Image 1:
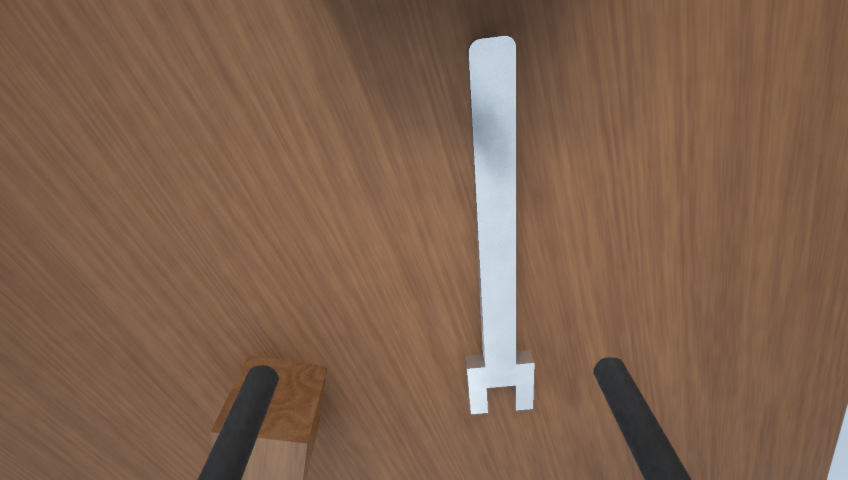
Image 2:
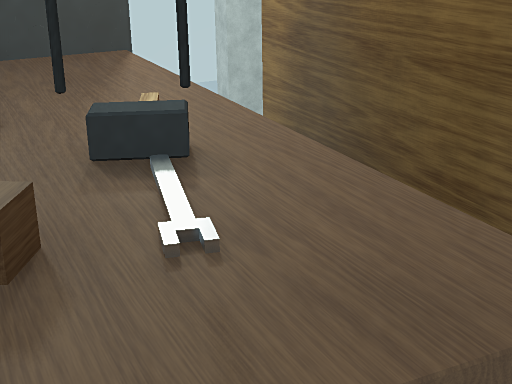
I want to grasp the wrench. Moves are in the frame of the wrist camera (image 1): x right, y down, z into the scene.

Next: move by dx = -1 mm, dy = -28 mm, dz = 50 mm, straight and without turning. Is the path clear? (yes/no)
yes
